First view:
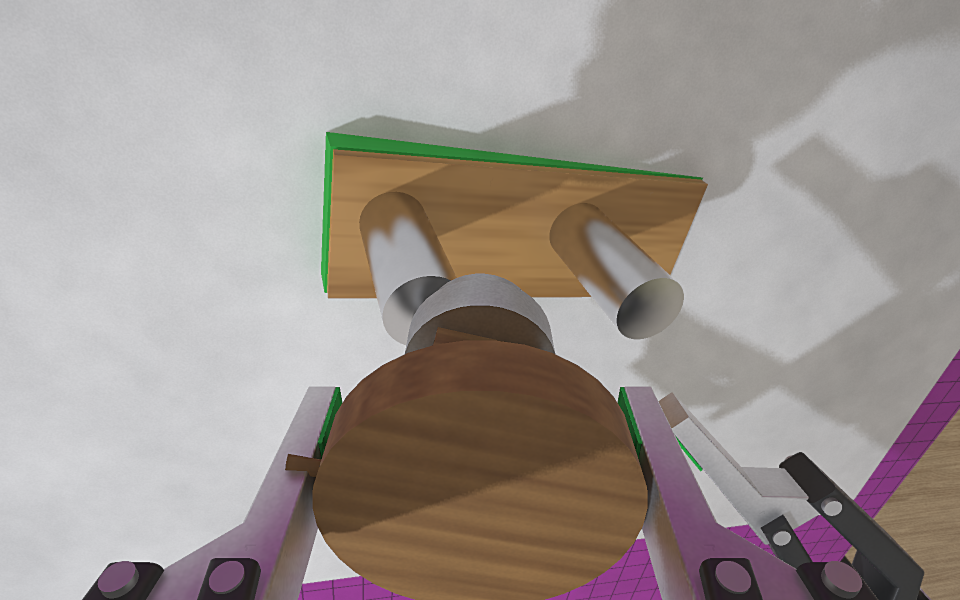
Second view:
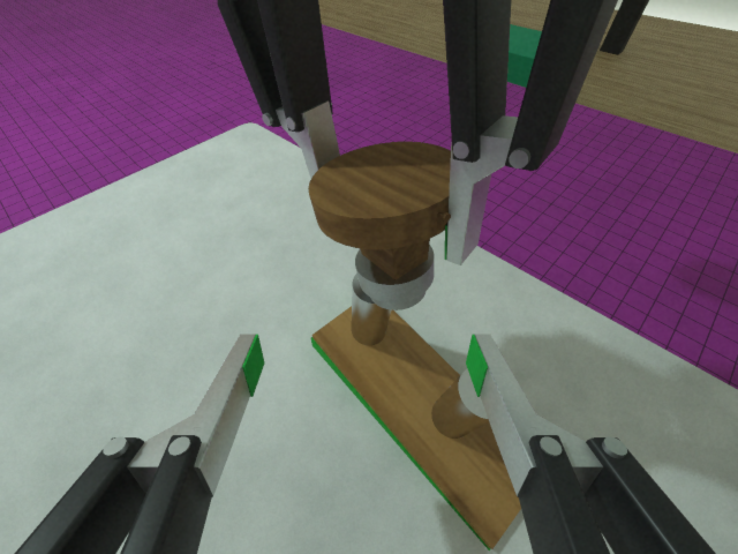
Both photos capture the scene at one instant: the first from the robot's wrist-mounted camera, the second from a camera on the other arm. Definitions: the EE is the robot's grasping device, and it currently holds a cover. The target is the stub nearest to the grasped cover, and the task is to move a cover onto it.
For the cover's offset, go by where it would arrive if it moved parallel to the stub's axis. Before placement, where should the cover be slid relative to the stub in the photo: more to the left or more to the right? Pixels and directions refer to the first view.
It should be slid more to the left.
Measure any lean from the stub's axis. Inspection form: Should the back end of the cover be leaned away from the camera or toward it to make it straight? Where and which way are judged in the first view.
The back end should be leaned 8° away from the camera.
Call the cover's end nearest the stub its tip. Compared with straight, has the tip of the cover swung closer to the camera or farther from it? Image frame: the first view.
farther
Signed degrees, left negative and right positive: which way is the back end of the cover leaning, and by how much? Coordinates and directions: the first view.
-15°
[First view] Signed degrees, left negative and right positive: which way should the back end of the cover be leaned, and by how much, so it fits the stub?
+15°
